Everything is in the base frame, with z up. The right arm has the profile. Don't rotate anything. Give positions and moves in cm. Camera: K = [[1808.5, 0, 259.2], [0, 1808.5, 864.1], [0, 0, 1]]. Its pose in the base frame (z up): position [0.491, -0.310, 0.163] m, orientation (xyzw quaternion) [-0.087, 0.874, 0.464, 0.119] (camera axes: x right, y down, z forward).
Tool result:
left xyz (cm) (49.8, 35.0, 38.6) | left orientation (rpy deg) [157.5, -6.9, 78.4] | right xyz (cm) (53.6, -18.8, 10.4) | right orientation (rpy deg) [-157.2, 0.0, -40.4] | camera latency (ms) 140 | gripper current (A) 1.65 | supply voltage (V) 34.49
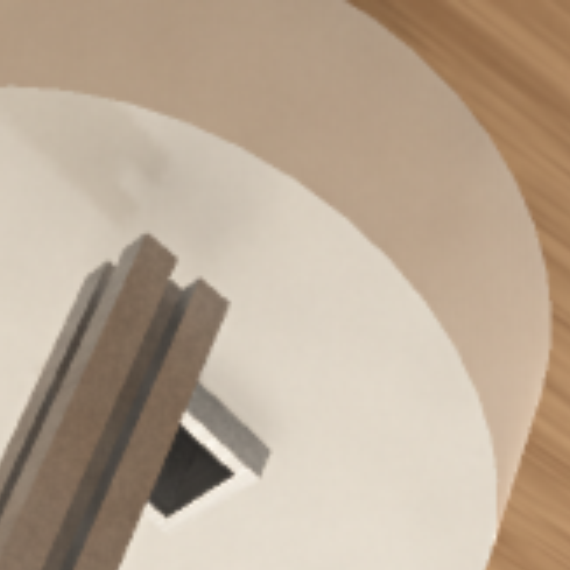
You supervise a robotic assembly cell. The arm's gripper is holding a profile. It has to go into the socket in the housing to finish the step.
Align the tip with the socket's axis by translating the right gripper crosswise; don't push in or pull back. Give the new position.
(53.7, -16.4, 10.4)
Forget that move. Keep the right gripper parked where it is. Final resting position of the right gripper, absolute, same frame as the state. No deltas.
(53.6, -18.8, 10.4)
